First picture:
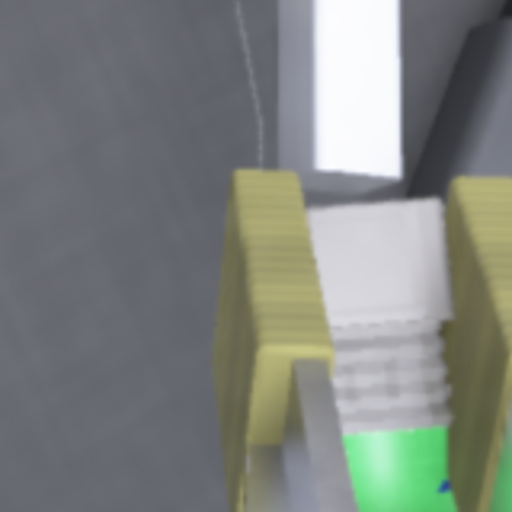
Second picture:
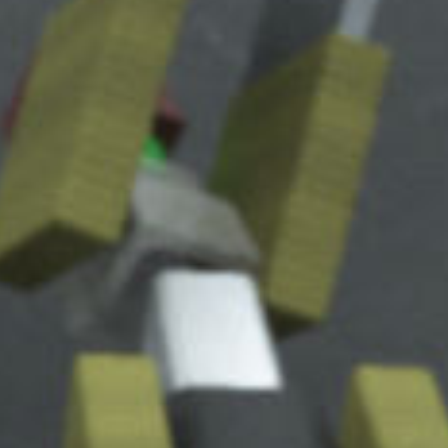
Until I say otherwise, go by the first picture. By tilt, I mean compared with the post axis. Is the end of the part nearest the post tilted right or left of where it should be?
left
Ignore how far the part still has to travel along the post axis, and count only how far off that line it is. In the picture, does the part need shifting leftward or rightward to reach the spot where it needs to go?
It needs shifting leftward.
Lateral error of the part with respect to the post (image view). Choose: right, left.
Right
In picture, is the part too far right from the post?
Yes
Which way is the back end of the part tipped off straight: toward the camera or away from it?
The back end is tipped away from the camera.
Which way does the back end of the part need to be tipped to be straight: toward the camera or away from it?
The back end needs to be tipped toward the camera.
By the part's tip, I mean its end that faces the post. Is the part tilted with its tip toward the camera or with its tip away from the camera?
It's tilted 4° with its tip toward the camera.
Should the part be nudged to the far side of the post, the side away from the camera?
No
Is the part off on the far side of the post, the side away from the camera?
Yes
